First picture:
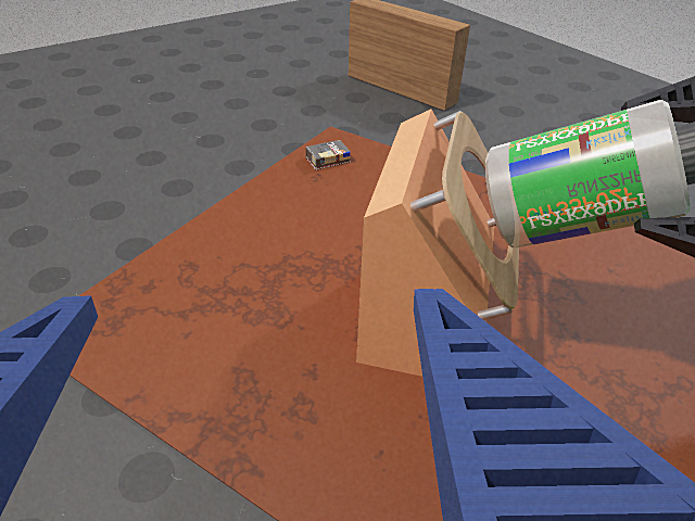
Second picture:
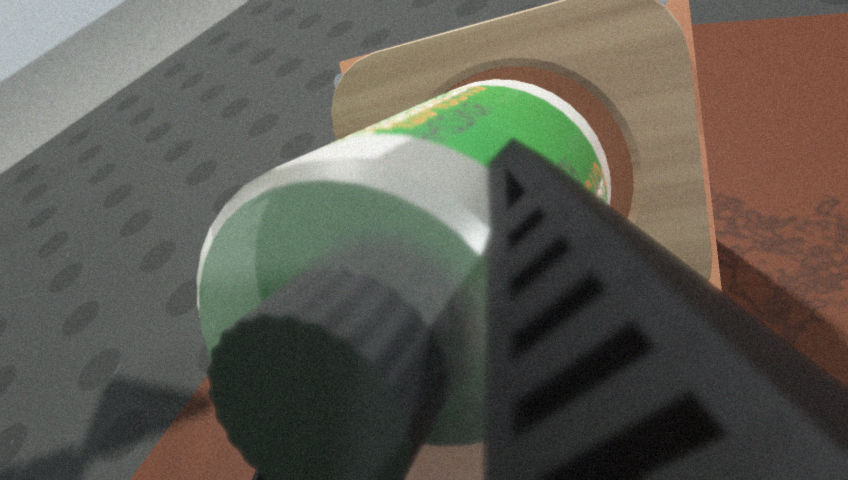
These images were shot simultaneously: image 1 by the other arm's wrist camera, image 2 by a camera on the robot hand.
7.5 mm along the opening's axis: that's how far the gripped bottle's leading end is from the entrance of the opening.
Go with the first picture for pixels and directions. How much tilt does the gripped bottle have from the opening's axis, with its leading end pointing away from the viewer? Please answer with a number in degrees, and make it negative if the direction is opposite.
-1

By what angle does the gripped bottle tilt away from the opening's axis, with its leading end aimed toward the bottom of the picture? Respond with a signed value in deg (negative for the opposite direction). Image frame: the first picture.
-6

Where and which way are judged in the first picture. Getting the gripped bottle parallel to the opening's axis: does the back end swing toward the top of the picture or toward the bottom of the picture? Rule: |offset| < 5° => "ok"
Up

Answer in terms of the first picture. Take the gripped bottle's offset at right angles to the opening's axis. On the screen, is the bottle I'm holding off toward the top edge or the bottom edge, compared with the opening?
top

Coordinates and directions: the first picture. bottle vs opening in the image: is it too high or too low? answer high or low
high

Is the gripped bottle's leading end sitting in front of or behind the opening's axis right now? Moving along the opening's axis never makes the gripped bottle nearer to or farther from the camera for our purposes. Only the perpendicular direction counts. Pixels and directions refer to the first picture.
In front

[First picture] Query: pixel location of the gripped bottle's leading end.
(500, 198)

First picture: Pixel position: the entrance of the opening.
(488, 204)

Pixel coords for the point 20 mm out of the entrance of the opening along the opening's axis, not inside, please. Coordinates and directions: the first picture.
(525, 191)

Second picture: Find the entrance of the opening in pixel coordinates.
(511, 186)

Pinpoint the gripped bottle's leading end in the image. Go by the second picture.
(500, 187)

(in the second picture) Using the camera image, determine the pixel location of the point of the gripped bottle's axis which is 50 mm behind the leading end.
(432, 267)

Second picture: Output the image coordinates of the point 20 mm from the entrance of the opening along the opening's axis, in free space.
(492, 201)

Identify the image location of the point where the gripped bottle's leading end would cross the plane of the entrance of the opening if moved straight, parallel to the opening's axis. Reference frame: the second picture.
(507, 182)

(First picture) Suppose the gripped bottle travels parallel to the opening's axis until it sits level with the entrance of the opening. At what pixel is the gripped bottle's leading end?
(487, 203)

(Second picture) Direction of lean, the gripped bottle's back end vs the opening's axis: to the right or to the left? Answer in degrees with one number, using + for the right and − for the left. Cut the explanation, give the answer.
-1

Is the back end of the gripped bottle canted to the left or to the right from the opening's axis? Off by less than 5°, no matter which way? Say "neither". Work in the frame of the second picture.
neither

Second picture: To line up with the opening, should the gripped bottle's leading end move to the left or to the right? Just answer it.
Right

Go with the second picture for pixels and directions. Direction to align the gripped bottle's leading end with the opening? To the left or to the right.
Right
